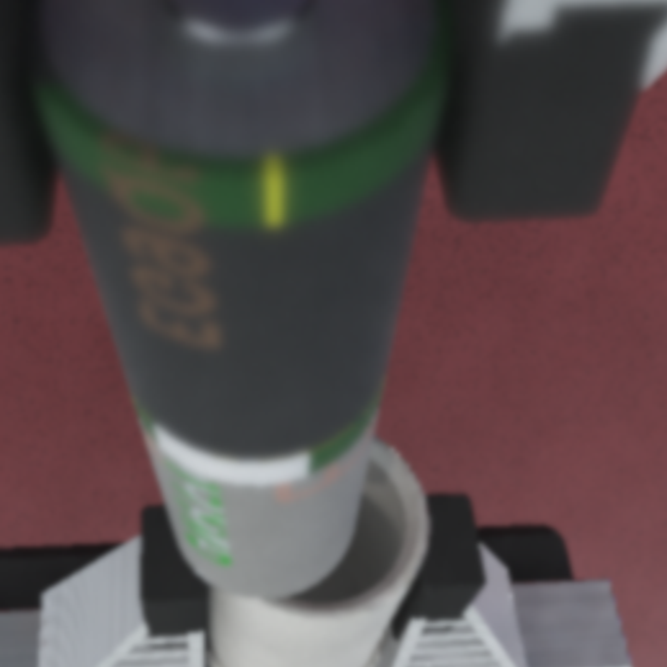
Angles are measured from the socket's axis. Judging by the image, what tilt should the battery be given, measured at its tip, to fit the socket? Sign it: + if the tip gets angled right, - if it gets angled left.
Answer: -3°
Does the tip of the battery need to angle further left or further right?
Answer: Further left
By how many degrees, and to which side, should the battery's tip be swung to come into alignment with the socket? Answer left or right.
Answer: 3 degrees, left
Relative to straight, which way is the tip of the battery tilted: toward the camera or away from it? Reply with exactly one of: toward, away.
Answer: away
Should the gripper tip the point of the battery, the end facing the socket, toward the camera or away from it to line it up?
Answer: Toward the camera
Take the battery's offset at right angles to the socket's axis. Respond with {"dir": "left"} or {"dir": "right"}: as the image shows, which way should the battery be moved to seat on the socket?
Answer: {"dir": "right"}
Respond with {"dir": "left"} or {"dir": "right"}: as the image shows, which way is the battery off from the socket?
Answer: {"dir": "left"}
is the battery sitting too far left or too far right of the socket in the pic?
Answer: too far left
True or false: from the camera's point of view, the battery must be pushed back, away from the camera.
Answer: True
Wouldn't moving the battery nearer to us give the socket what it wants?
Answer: No
